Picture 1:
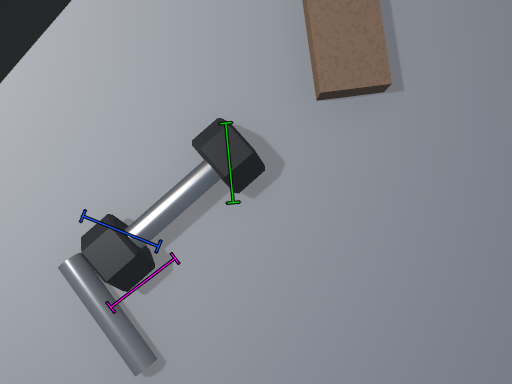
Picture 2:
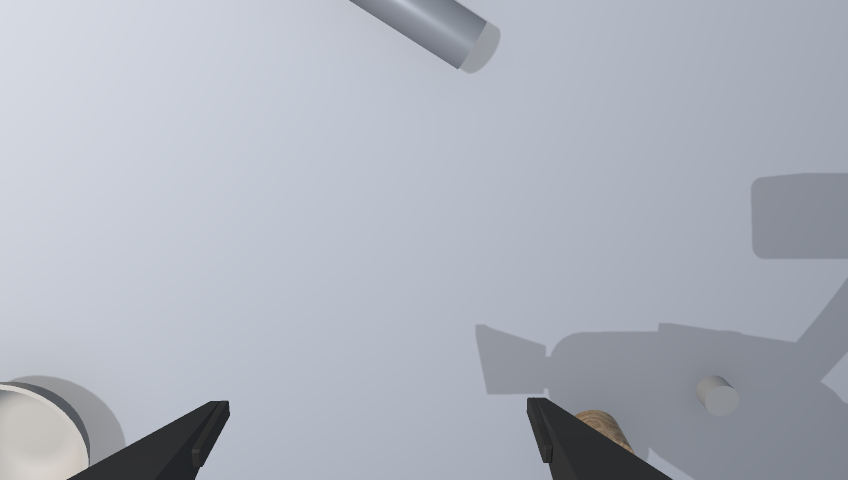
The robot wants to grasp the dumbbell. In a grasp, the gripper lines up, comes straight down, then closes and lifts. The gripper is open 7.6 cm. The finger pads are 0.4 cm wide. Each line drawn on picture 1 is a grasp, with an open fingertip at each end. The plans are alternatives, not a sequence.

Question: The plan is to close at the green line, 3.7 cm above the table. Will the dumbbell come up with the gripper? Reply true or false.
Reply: false

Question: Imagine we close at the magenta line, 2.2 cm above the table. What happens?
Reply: A finger hits the steel rod on the way in.
